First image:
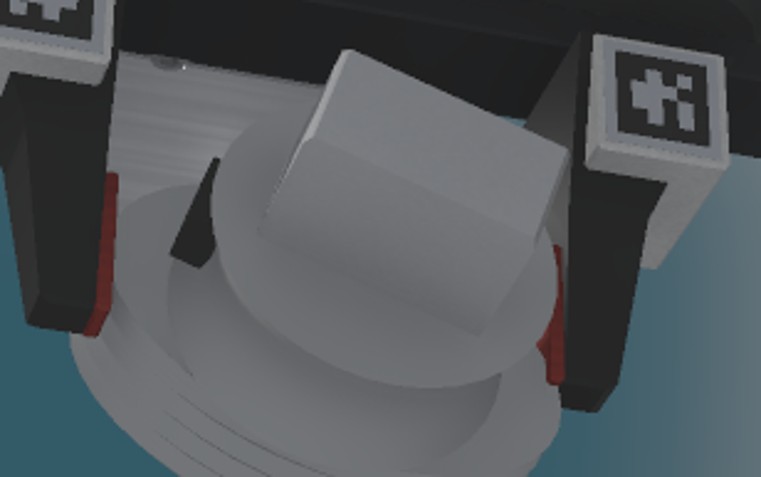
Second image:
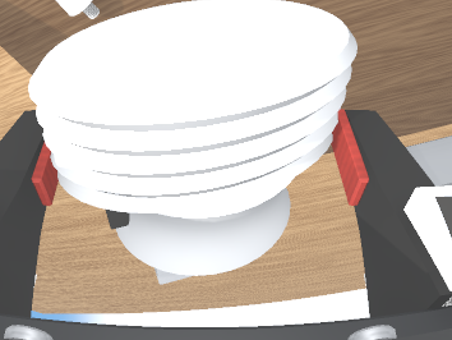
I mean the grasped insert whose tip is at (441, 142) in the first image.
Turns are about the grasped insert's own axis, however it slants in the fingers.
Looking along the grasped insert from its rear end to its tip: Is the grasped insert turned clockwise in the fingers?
No
